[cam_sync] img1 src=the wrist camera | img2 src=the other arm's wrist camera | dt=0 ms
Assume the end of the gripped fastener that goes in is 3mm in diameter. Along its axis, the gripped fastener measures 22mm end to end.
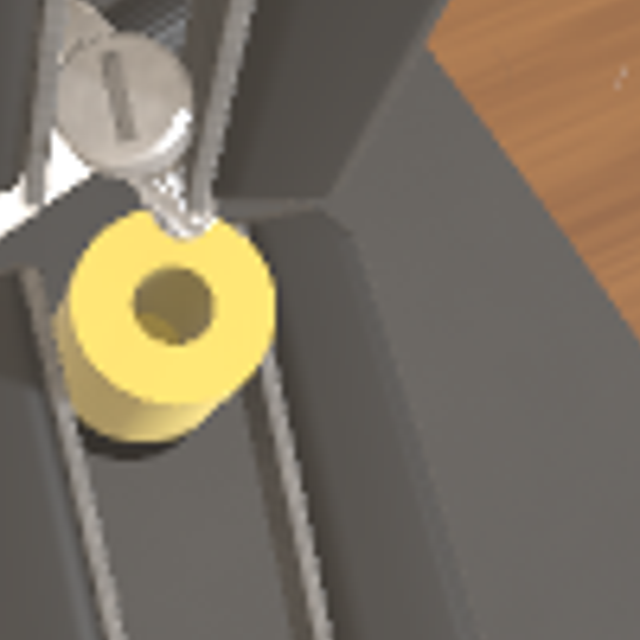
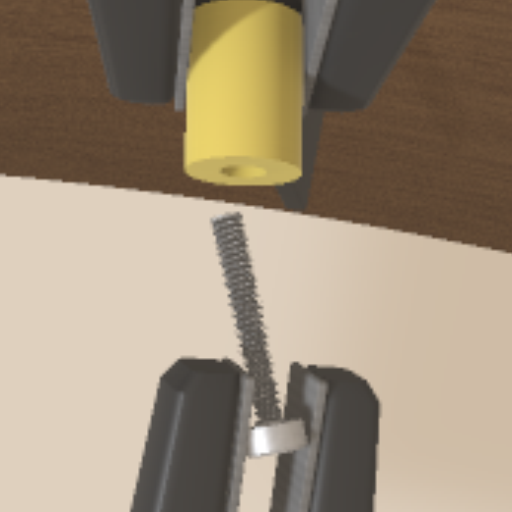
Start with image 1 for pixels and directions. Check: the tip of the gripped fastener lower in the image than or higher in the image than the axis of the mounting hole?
higher
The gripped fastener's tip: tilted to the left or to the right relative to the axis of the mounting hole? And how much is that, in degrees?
right, 14°
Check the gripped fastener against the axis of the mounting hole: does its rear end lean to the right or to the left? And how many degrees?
left, 14°
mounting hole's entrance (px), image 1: (173, 305)
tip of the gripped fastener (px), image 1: (185, 211)
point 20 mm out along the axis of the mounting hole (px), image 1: (233, 220)
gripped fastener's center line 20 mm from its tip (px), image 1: (124, 107)
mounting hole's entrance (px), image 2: (243, 171)
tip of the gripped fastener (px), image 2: (225, 216)
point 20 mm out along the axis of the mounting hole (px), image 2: (238, 399)
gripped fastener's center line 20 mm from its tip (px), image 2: (272, 433)
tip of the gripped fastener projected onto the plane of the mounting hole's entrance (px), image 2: (226, 182)
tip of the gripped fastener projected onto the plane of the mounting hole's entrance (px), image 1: (176, 225)
